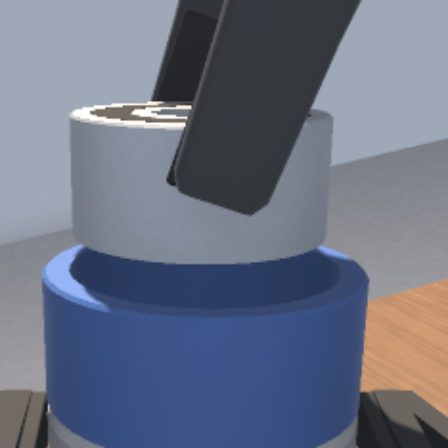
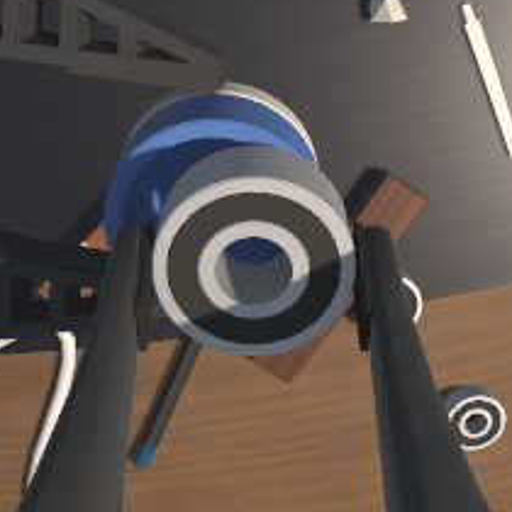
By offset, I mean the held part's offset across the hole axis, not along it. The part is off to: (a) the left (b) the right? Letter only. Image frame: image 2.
b
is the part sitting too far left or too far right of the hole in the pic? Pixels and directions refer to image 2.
too far right
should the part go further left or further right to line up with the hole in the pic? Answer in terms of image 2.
further left
